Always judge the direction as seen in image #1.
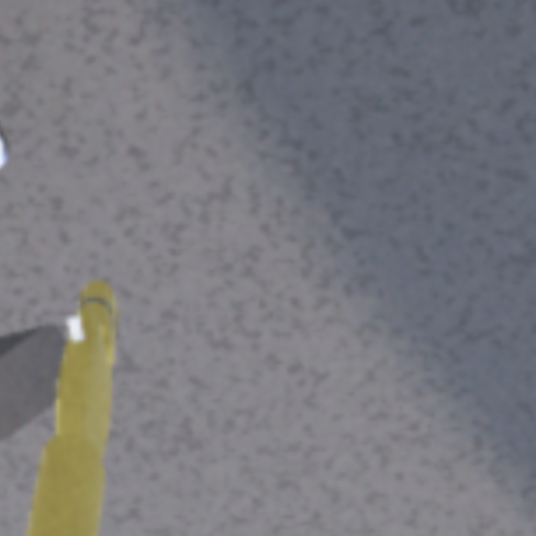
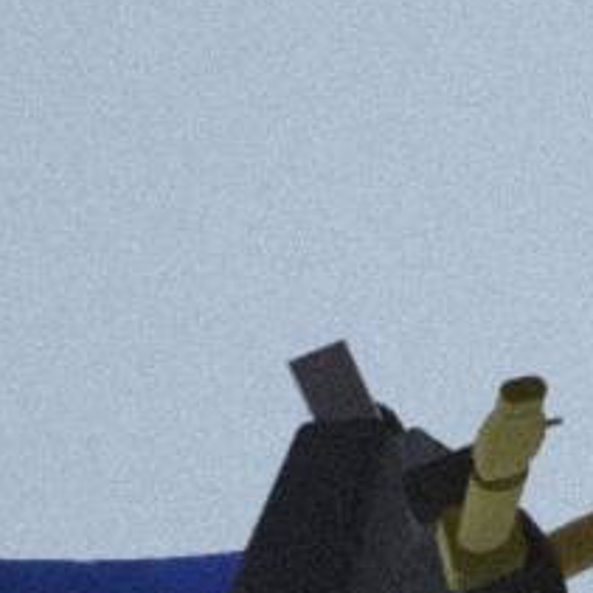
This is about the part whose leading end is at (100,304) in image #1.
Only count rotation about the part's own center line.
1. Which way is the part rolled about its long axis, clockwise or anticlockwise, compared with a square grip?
anticlockwise
